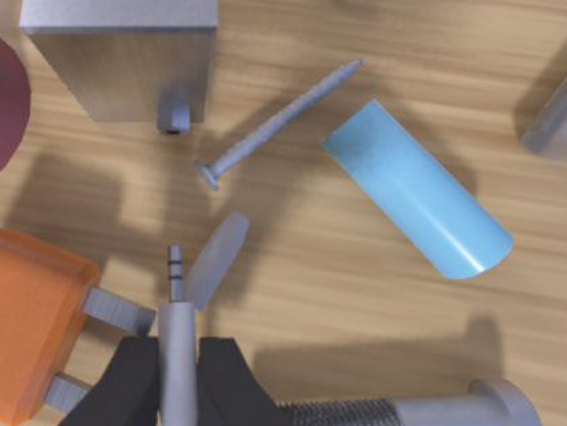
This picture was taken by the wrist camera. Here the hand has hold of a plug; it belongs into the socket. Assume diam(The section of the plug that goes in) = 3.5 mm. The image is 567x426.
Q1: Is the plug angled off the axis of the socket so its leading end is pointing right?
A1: no
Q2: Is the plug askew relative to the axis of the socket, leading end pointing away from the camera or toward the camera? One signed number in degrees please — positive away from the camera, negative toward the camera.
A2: +12
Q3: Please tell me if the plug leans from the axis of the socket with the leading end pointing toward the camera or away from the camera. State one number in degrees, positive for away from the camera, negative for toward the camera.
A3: +12
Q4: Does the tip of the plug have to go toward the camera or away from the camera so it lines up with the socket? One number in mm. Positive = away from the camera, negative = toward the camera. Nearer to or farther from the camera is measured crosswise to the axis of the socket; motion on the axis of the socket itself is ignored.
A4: +3.0
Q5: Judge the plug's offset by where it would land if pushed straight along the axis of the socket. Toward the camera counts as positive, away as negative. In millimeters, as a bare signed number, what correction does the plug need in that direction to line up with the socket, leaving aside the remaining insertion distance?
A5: -3.0
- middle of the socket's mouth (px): (173, 132)
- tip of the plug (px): (174, 244)
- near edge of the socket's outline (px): (173, 130)
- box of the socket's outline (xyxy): [165, 130, 180, 134]
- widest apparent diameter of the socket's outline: 15 px
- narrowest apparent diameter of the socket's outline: 4 px
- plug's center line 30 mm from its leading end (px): (178, 382)
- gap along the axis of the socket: 30.9 mm
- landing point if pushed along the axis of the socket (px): (176, 129)
